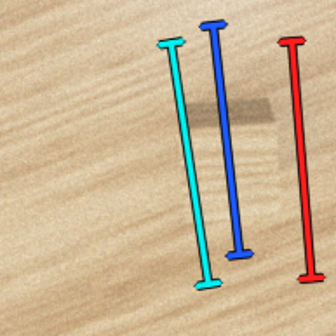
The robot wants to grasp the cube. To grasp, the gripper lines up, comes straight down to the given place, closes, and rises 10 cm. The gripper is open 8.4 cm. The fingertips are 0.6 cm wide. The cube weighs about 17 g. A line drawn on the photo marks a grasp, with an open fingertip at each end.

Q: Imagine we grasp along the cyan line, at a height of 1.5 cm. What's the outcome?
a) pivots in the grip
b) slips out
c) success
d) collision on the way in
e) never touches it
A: c
